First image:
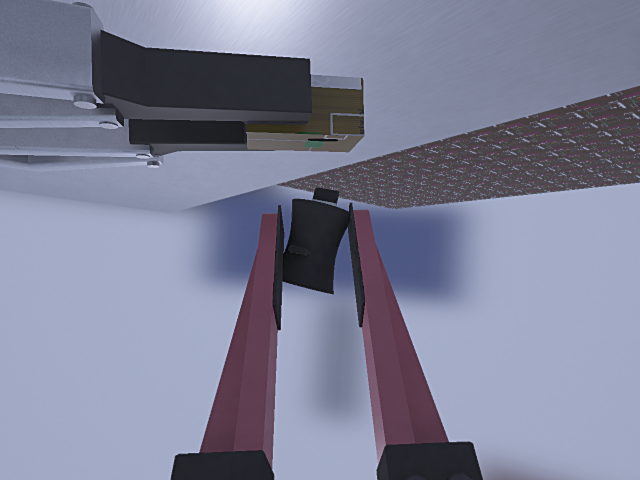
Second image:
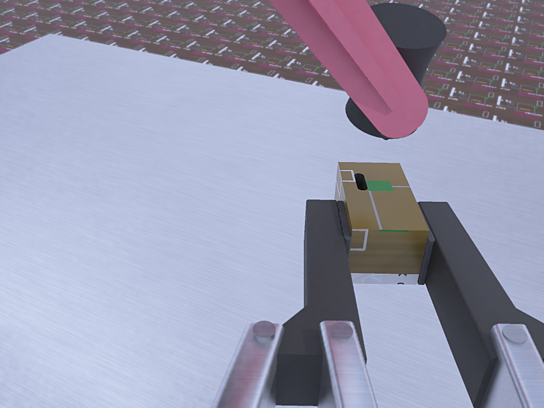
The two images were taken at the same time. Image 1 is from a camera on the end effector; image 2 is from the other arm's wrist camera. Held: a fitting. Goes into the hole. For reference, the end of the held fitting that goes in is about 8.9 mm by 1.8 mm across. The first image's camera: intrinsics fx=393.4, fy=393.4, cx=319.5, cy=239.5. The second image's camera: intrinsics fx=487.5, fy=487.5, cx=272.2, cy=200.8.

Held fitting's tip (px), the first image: (327, 189)
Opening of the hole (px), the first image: (323, 140)
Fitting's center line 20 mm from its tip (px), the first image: (312, 247)
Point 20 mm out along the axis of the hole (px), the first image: (324, 201)
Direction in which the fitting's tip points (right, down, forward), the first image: [0.25, -0.96, 0.08]
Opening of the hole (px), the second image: (360, 181)
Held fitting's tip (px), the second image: (378, 131)
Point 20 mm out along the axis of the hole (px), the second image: (368, 119)
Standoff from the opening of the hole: 15.6 mm
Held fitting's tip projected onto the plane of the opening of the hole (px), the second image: (371, 178)
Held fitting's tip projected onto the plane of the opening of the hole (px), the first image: (326, 143)
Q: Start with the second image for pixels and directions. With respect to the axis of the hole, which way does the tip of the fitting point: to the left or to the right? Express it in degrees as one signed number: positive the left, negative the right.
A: 3
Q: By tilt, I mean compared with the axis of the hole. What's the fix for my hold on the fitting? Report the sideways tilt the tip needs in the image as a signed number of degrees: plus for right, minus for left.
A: 3°
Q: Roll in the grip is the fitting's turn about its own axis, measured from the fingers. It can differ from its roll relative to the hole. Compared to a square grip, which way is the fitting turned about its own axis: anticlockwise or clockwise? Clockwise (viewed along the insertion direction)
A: Anticlockwise
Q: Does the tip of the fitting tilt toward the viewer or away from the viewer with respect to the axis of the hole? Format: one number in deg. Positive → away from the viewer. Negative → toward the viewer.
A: 16
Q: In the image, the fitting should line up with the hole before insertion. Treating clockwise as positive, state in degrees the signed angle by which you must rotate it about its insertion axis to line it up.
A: +32°
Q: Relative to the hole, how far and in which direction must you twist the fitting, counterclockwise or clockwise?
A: Twist it 32° clockwise.
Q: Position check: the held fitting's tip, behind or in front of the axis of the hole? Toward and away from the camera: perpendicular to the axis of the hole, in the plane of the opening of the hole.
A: Behind
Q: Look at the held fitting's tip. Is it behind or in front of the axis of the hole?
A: Behind
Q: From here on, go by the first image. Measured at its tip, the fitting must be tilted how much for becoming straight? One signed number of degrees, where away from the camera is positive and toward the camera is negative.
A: -3°
